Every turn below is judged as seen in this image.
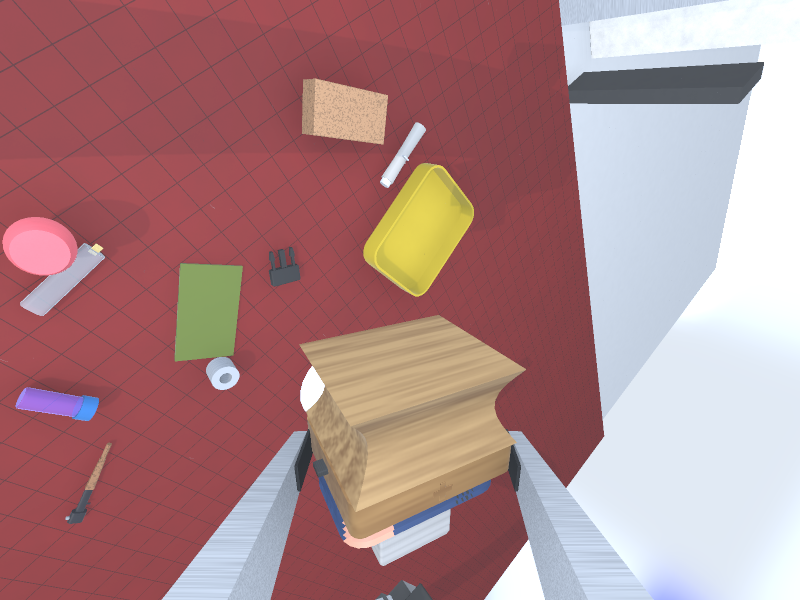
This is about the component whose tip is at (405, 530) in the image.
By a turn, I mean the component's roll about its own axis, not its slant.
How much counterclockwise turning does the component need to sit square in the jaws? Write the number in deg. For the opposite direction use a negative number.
-28.6
